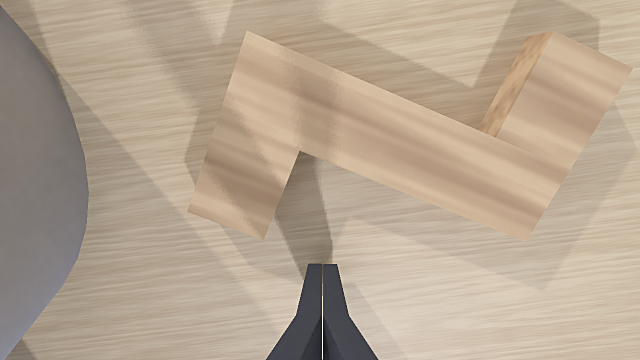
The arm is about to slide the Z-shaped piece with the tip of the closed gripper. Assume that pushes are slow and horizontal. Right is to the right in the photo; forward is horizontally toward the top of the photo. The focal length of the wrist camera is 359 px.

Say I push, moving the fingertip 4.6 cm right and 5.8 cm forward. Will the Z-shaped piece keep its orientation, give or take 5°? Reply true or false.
false

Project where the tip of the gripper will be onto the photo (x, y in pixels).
(487, 100)

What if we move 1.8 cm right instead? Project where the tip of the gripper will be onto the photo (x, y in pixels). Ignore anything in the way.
(376, 284)
